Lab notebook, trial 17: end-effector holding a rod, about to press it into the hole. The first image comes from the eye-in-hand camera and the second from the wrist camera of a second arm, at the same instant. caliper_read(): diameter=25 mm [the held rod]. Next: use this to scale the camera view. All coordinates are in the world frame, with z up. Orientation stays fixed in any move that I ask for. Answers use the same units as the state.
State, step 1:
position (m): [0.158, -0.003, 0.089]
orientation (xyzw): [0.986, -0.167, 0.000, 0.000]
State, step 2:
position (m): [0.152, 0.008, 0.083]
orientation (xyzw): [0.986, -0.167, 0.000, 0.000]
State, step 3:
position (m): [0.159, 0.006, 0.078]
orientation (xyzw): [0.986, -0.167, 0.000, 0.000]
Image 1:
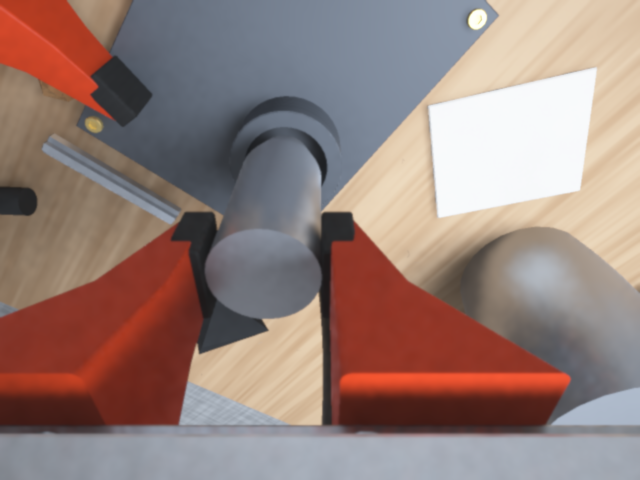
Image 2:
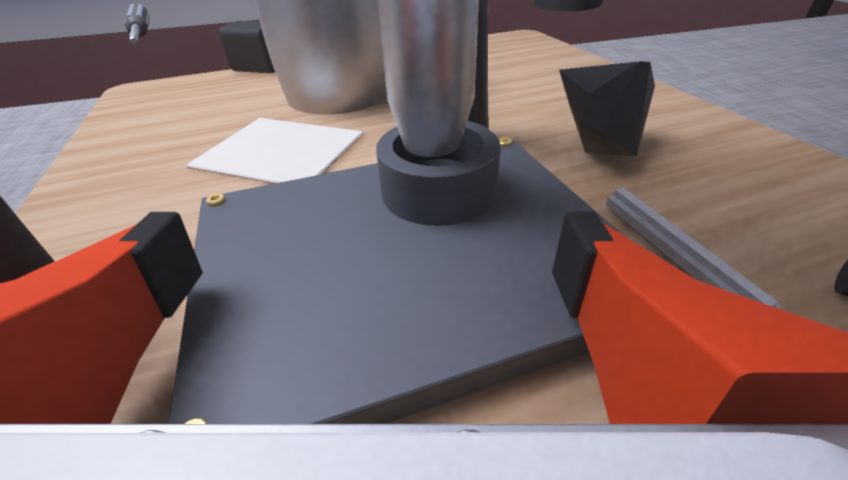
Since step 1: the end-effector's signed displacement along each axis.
[0.001, 0.009, -0.011]
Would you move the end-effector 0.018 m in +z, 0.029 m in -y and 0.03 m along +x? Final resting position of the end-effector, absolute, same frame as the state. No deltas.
[0.189, -0.023, 0.096]
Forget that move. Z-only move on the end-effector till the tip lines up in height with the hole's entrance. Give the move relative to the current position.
[0.000, 0.000, -0.002]
